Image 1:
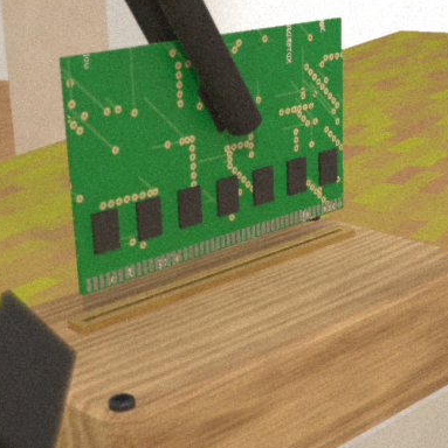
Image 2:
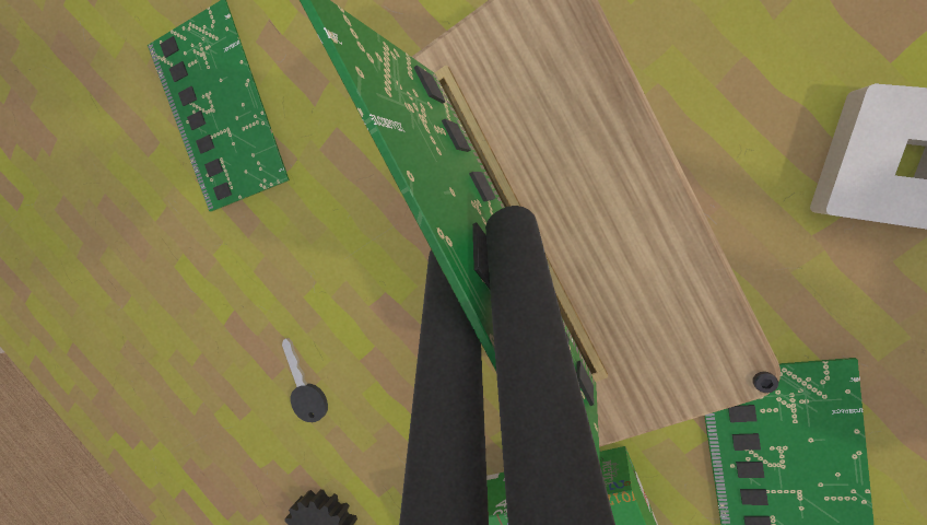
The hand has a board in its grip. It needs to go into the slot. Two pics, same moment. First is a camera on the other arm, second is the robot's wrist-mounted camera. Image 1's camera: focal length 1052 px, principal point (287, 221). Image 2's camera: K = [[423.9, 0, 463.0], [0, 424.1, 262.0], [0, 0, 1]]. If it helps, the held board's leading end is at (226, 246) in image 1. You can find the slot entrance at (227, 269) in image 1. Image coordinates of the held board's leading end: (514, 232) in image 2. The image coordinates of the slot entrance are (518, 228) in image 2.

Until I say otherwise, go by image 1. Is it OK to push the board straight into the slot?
Yes. It's lined up and straight, so guide it straight in.
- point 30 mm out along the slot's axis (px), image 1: (223, 168)
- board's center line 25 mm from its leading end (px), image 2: (497, 244)
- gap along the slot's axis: 6.9 mm
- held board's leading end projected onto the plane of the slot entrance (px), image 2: (518, 229)
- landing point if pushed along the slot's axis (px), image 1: (227, 269)
